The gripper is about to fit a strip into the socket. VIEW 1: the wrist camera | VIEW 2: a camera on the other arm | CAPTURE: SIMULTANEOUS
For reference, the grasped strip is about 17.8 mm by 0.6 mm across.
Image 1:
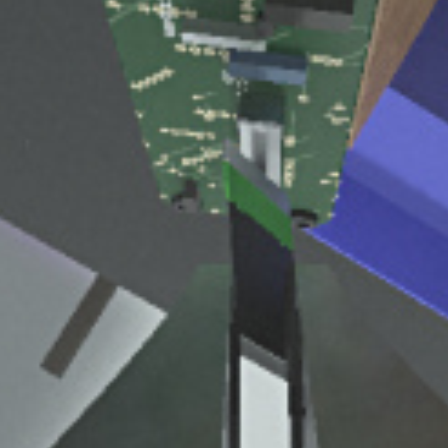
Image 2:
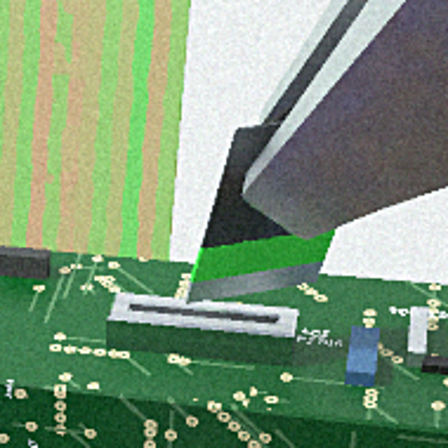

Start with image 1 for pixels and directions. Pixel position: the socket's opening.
(259, 160)
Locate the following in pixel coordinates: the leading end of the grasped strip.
(256, 168)
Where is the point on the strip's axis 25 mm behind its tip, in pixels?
(270, 324)
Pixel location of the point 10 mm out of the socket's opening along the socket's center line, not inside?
(249, 221)
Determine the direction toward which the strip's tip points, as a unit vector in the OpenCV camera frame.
[-0.07, -0.90, 0.44]
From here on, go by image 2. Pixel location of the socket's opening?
(202, 312)
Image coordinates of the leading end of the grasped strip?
(250, 291)
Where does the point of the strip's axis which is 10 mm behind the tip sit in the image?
(268, 236)
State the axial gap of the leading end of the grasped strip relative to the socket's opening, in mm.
4.0 mm
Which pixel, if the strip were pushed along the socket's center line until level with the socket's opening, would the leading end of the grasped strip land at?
(248, 317)
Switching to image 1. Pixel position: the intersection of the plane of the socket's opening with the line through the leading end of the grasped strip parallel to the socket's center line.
(260, 143)
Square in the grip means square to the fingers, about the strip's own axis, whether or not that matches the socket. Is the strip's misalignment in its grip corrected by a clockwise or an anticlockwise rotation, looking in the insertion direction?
Clockwise
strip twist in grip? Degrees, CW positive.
-32°
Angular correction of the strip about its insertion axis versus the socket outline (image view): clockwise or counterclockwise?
clockwise
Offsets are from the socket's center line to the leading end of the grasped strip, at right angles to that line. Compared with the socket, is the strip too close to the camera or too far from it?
Too close
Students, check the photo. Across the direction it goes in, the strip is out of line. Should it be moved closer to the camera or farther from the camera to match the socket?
Farther
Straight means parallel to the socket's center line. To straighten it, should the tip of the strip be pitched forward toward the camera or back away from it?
The tip should be pitched forward toward the camera.
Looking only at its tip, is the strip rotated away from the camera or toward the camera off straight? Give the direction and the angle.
Away from the camera, 12°
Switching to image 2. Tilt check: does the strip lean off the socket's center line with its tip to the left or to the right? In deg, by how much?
Left, 10°
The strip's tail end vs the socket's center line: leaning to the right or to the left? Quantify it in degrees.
Right, 10°
